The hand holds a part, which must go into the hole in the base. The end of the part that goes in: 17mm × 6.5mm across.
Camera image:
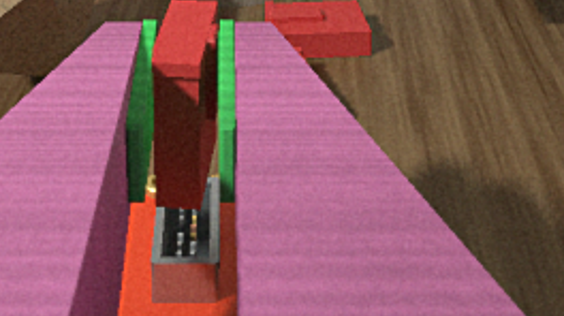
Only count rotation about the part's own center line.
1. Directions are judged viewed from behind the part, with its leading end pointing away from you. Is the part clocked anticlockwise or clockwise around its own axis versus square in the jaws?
Clockwise
